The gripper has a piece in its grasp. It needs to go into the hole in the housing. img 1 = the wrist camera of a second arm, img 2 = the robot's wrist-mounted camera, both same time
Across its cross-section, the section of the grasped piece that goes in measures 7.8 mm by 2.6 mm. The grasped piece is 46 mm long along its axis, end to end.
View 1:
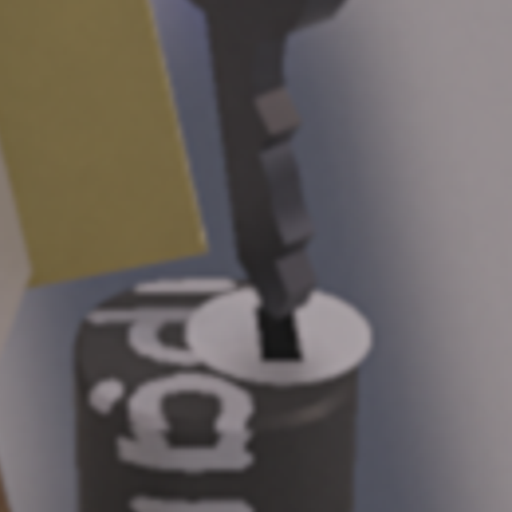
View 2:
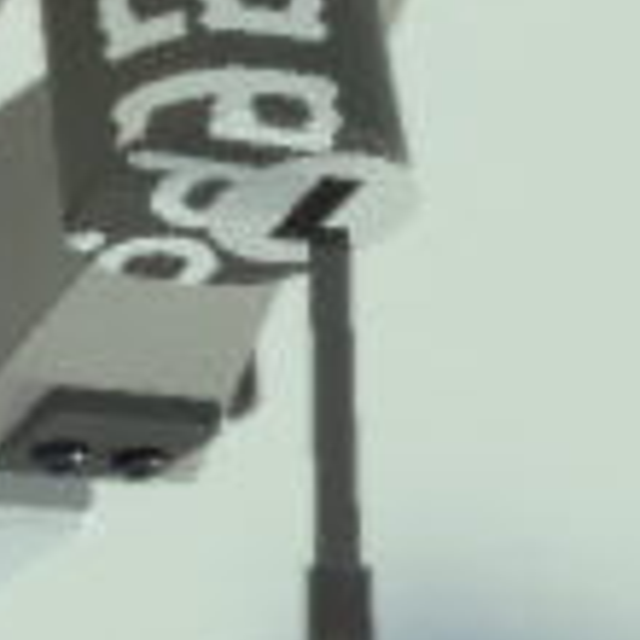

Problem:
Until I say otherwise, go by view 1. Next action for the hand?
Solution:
Tilt the piece's rear end 6.8° to the right and 3.0° away from the viewer, pivoting on its tip. Turn it 29.4° clockwise, as seen from its rear end. Shift the piece 0.5 mm toward the viewer. Then push it straight in.
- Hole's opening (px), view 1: (278, 333)
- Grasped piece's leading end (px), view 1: (283, 305)
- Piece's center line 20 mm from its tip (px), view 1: (255, 65)
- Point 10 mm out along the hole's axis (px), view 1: (280, 214)
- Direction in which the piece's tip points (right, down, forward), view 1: [0.13, 0.90, 0.41]
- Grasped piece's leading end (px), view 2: (329, 235)
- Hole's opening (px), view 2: (314, 209)
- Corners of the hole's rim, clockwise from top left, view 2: (324, 173), (367, 180), (305, 243), (262, 237)
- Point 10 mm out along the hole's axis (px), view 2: (338, 350)
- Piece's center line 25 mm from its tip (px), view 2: (339, 613)
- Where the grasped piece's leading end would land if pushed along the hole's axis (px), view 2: (324, 206)
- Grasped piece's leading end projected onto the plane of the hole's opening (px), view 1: (283, 329)
